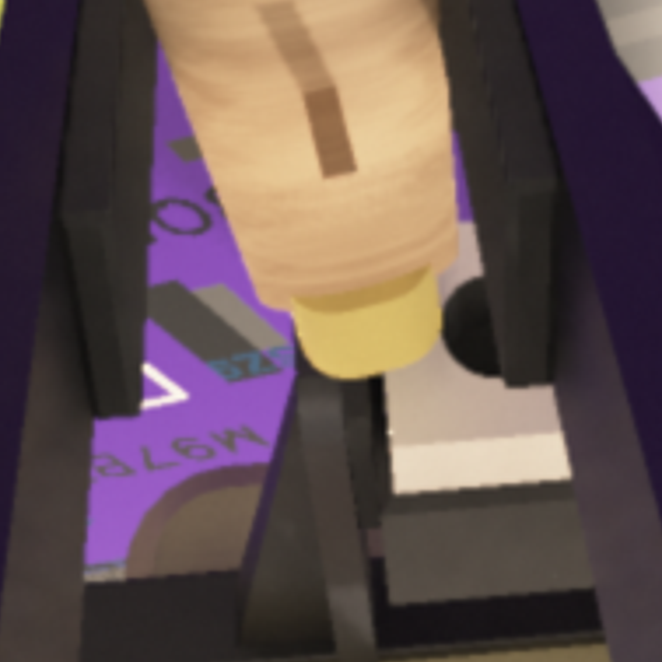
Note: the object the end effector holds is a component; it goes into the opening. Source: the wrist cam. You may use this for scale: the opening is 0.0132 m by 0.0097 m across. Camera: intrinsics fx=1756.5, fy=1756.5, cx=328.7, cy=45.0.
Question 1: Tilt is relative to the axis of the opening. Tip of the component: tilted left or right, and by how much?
Right by 3°
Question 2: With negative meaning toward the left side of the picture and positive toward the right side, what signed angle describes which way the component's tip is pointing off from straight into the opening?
+3°
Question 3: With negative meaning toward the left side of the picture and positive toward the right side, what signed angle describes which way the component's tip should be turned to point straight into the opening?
-3°
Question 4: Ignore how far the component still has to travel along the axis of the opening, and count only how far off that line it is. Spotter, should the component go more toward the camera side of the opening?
No
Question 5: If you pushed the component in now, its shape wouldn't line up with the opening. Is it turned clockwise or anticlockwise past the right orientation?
It's turned anticlockwise past it.
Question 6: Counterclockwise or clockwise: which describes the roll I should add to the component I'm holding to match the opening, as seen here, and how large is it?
Clockwise, 8°.
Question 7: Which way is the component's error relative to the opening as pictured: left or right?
Left
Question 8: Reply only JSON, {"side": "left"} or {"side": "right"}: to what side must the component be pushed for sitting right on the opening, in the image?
{"side": "right"}
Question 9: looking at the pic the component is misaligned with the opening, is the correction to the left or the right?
to the right
